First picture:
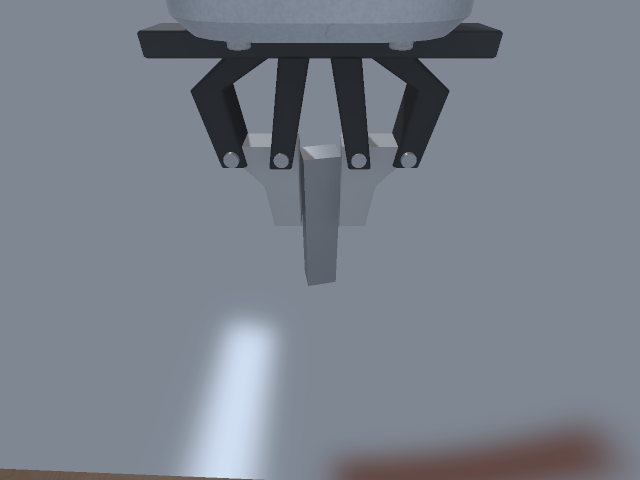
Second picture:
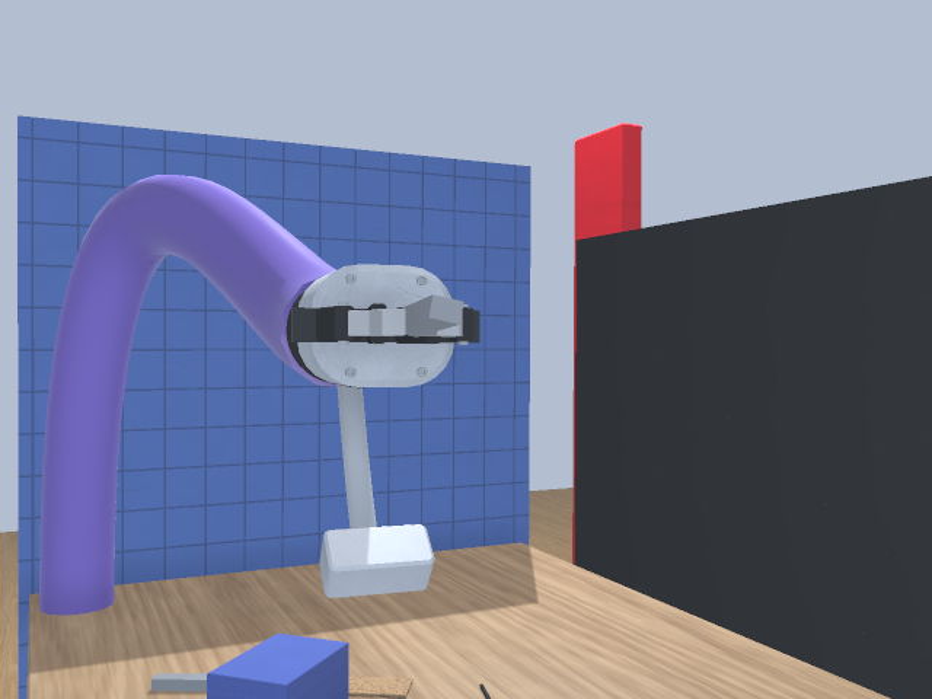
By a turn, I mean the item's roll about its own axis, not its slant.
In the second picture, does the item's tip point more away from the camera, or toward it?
Toward
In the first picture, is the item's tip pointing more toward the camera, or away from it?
Away
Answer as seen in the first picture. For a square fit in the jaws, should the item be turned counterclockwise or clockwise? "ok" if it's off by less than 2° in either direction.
Clockwise
